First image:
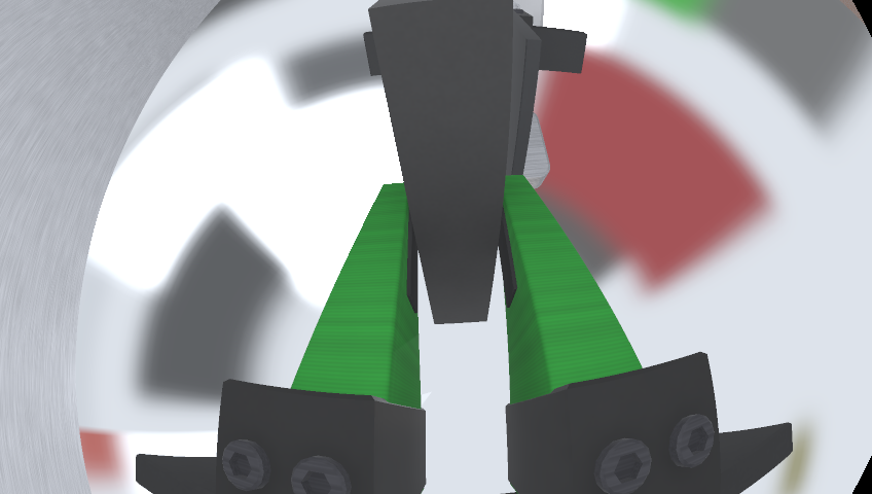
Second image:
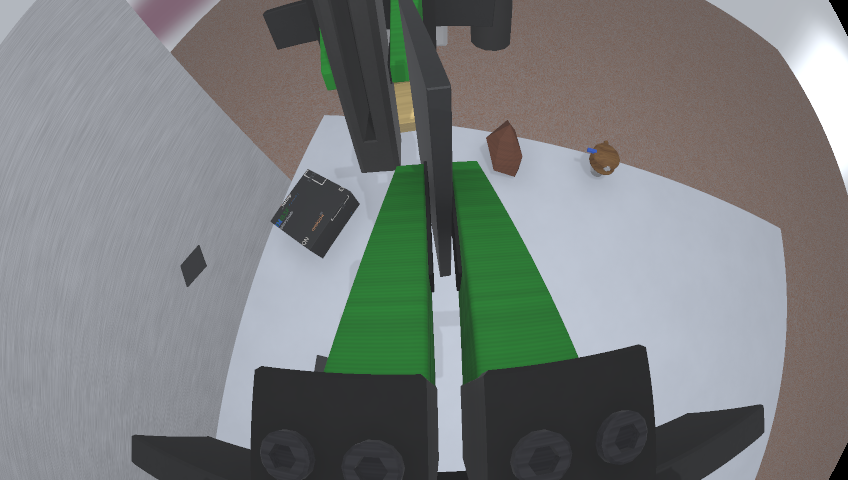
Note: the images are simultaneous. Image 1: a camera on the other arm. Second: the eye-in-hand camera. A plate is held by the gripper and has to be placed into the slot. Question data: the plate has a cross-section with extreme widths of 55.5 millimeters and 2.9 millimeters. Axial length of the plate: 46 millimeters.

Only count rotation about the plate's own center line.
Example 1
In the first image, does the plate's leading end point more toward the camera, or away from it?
Toward
